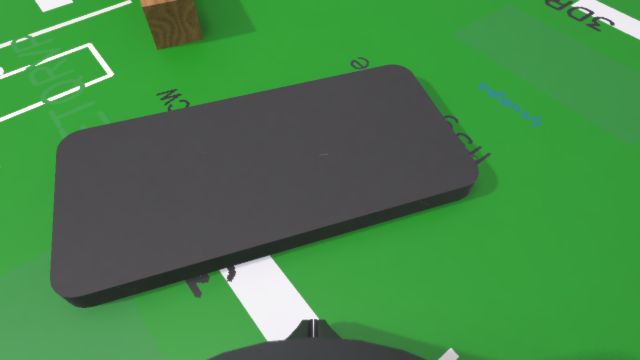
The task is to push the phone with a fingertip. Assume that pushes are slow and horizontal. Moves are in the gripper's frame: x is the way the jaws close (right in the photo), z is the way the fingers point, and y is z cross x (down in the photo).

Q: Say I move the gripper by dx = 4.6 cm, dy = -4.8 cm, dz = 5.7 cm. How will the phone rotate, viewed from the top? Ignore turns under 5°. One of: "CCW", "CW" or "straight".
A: CCW
